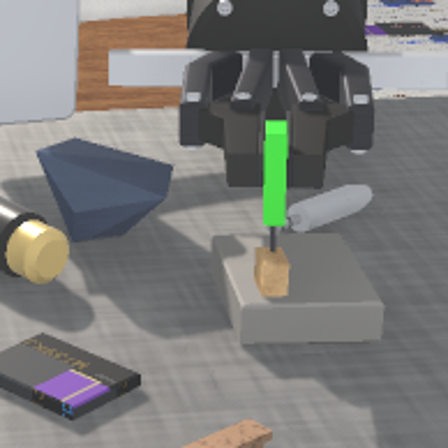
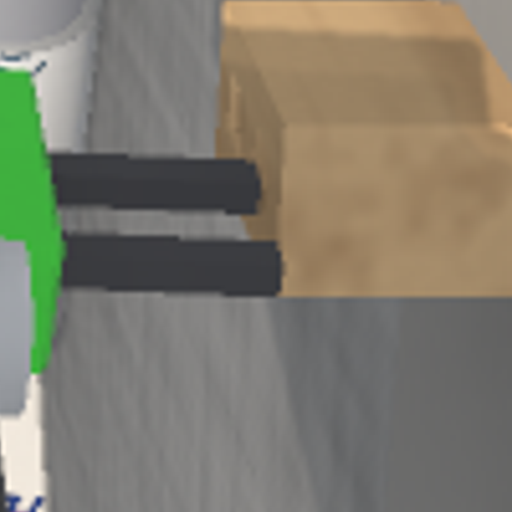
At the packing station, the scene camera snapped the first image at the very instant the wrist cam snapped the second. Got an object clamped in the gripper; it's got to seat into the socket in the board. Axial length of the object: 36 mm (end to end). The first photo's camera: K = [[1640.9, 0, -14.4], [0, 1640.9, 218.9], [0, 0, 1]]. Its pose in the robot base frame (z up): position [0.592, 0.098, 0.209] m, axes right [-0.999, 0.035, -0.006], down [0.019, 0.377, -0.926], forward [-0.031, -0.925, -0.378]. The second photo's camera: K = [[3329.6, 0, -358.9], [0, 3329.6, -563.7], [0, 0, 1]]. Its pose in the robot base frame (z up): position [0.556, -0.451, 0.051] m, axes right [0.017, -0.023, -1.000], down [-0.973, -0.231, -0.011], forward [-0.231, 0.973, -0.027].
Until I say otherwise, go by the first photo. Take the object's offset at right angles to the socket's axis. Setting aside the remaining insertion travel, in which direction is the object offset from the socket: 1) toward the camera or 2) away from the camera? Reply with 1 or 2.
2

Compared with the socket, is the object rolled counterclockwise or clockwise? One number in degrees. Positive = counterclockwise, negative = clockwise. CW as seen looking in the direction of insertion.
-11.3

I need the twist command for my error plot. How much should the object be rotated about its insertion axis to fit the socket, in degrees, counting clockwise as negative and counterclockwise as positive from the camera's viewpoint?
11.3°

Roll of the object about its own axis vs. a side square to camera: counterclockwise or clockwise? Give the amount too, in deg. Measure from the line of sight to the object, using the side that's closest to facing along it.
Can't tell exactly from this view: probably between 15.0 degrees clockwise and 32.0 degrees counterclockwise. I'd look again from closer, or from another side.

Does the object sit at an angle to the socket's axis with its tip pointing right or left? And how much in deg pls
1.8 degrees right

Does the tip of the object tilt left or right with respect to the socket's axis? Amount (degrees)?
1.8 degrees right

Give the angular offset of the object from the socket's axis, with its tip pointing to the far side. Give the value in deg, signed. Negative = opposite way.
1.2

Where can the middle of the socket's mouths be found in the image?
x=272, y=255

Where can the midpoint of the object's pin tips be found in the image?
x=272, y=247

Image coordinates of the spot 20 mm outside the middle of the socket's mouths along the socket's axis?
x=276, y=189

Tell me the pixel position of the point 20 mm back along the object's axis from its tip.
x=274, y=182

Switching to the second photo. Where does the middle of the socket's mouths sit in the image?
x=248, y=142

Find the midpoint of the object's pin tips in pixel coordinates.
x=267, y=227

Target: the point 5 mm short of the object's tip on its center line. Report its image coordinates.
x=140, y=222

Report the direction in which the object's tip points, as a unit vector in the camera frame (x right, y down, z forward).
[1.00, 0.05, 0.02]

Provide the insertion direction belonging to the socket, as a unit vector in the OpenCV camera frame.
[1.00, 0.01, 0.03]

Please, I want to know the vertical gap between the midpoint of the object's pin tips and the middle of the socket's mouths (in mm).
0.2

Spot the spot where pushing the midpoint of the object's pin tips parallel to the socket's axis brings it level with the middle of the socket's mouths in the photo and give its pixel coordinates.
x=273, y=227

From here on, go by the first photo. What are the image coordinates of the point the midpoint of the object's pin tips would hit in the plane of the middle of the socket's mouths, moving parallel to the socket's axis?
x=272, y=247

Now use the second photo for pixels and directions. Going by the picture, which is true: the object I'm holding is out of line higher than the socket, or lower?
lower

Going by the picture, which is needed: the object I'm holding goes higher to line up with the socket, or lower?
higher
